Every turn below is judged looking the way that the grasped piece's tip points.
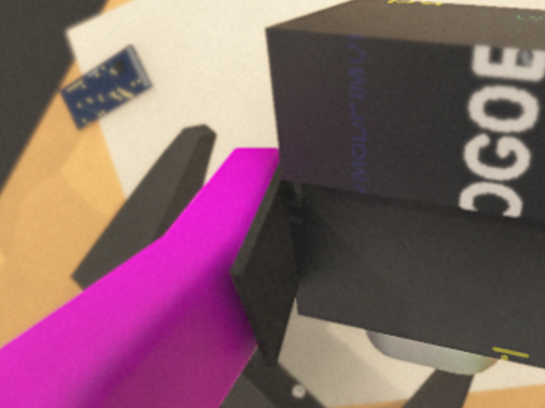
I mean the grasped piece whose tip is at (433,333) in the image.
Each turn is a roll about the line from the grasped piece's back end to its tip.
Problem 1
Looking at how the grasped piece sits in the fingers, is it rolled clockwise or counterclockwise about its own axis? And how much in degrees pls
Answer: clockwise, 13°
